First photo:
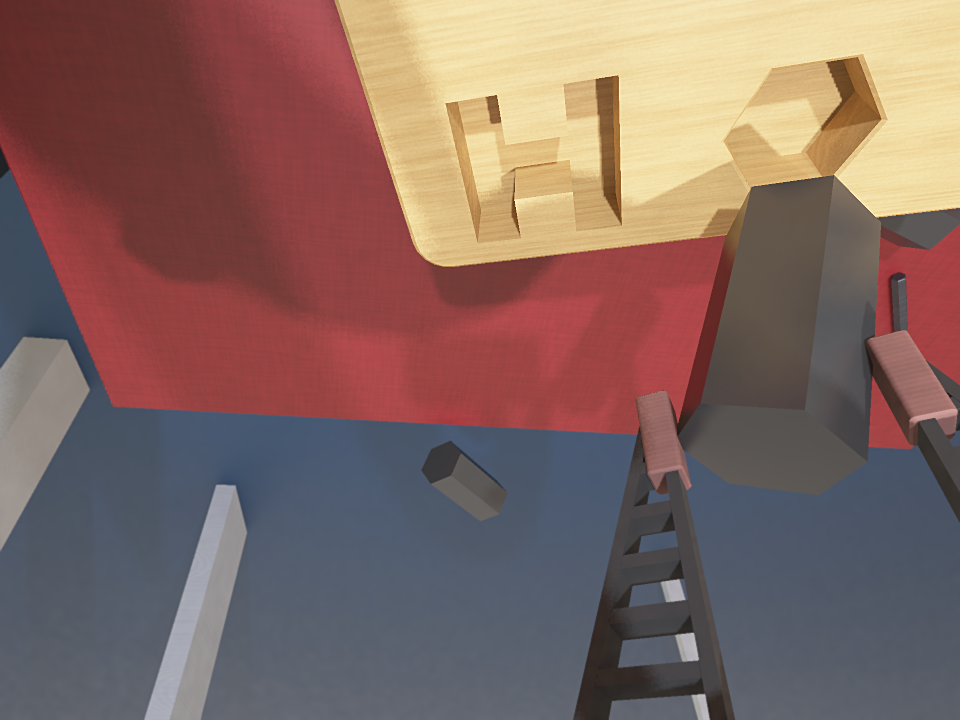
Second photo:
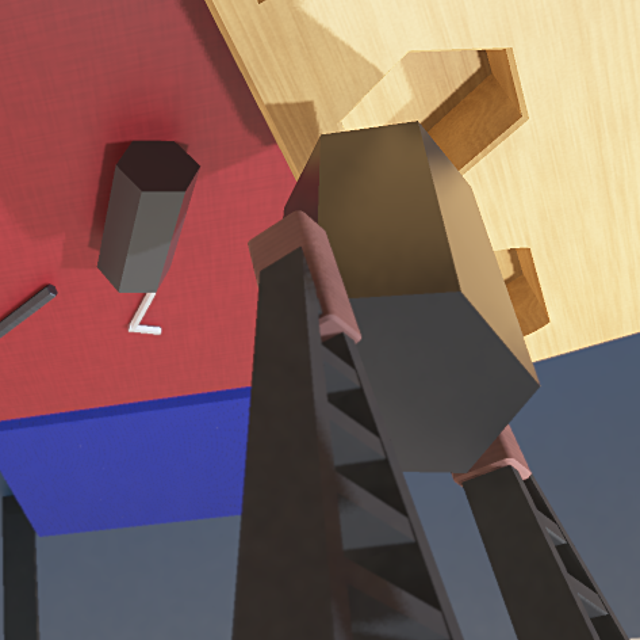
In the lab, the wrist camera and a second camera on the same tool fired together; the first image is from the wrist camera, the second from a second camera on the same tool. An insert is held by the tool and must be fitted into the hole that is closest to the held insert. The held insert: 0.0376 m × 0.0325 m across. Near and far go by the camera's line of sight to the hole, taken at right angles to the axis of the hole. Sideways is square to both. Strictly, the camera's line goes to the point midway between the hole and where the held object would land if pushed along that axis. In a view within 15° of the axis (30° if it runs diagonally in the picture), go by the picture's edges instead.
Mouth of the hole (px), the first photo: [802, 132]
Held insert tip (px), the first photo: [798, 230]
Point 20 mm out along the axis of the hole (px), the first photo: [827, 168]
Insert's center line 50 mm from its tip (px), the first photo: [774, 376]
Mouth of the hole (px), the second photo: [432, 121]
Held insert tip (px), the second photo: [373, 197]
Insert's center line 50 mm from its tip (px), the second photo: [385, 318]
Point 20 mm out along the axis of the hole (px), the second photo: [462, 175]
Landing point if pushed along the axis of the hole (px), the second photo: [350, 142]
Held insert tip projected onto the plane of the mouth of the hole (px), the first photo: [776, 191]
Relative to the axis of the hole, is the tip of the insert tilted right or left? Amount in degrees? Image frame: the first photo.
Right, 21°
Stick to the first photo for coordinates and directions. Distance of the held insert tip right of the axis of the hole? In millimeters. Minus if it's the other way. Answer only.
-13
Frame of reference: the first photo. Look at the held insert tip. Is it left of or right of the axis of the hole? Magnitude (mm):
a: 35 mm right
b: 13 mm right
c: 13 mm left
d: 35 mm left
c
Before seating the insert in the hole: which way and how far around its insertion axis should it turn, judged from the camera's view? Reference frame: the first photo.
clockwise 16°
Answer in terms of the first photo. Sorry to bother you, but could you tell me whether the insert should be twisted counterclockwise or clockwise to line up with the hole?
Clockwise
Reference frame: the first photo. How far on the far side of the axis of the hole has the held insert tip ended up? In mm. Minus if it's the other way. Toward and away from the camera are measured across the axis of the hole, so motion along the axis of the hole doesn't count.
+13
